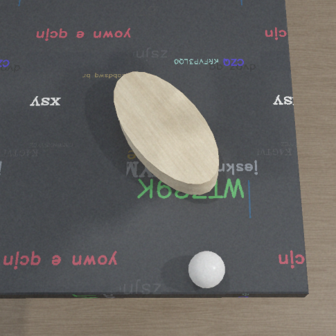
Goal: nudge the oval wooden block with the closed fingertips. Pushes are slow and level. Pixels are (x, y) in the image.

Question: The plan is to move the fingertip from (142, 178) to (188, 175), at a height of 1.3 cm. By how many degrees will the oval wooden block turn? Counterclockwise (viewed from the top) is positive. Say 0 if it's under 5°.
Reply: 19
